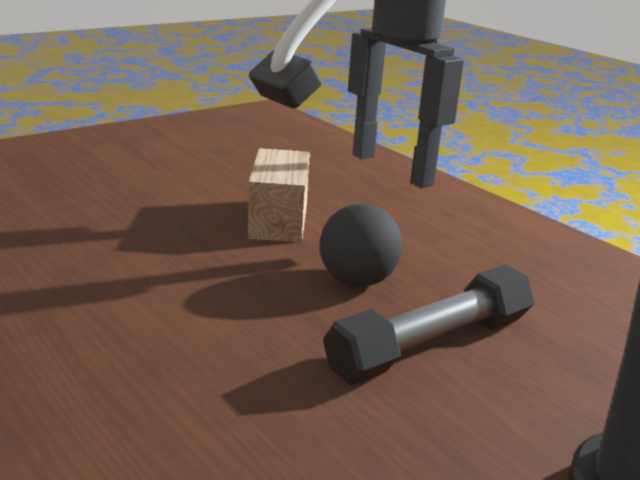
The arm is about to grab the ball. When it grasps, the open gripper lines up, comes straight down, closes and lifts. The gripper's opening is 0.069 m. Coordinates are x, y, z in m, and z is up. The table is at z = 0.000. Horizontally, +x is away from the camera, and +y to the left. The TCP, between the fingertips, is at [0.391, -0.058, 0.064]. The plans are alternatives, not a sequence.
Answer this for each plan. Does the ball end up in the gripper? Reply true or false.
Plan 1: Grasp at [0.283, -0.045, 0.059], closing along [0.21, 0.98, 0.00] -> false
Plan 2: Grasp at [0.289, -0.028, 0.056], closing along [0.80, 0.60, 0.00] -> false
